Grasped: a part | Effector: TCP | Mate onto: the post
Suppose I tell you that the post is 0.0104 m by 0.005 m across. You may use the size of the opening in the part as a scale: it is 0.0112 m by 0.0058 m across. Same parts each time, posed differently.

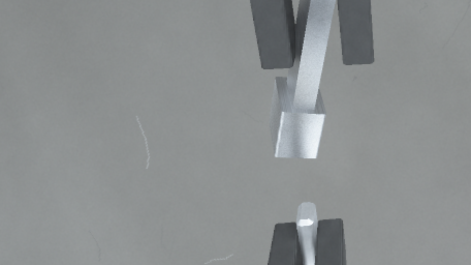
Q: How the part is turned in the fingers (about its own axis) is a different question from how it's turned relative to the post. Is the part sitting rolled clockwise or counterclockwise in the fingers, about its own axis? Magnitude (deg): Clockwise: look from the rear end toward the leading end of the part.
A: Counterclockwise, 12°
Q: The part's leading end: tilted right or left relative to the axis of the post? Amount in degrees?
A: Left, 15°
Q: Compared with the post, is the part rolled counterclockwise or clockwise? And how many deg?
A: Counterclockwise, 12°

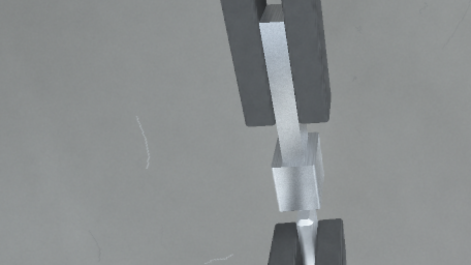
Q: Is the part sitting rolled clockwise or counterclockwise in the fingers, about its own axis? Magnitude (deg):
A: 0°
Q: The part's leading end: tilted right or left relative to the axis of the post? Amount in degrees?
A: 0°
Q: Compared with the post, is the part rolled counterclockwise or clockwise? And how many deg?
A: 0°

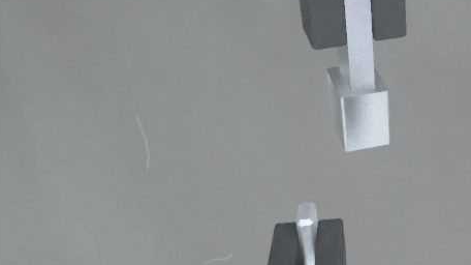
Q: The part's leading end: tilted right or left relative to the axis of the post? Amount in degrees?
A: 0°
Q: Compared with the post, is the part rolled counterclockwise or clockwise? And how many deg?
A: Counterclockwise, 14°

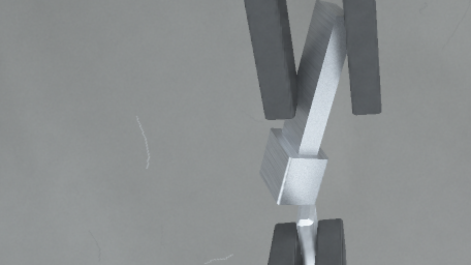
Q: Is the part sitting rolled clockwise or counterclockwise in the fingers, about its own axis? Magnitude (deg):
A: Counterclockwise, 27°
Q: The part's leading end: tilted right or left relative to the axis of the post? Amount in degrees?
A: Left, 21°
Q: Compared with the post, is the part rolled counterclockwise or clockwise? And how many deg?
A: Counterclockwise, 25°

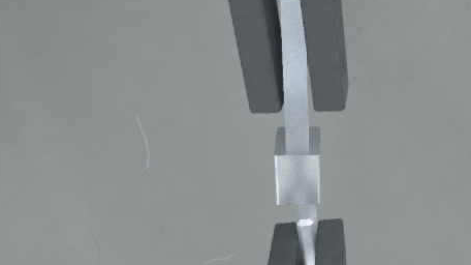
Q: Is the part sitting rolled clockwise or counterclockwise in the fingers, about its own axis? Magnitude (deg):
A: Counterclockwise, 8°
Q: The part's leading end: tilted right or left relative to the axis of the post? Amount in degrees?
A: Left, 6°
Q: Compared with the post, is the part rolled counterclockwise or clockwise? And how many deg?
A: Counterclockwise, 4°

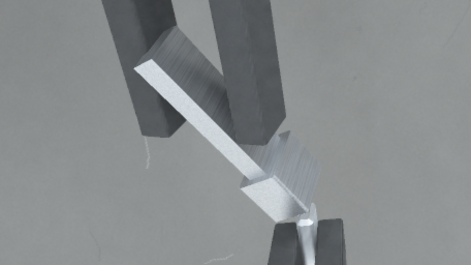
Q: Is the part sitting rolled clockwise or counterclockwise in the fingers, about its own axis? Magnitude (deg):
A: Counterclockwise, 3°
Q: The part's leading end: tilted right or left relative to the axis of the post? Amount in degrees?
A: Right, 29°
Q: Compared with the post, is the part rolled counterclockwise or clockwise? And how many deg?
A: Clockwise, 13°

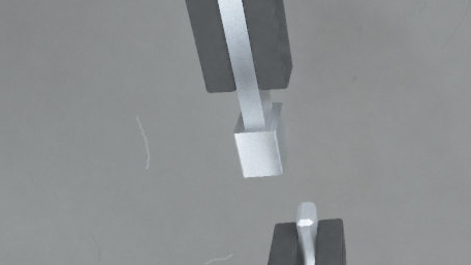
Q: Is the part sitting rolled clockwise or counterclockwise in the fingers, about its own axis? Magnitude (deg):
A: 0°
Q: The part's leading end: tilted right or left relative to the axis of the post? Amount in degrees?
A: 0°
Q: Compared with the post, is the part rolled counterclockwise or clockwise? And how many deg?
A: 0°

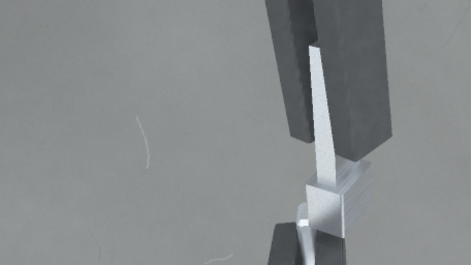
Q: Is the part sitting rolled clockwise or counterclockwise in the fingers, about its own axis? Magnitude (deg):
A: Counterclockwise, 13°
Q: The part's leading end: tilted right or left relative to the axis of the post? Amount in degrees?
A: Left, 3°
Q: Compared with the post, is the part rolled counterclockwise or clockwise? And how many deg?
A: Clockwise, 28°
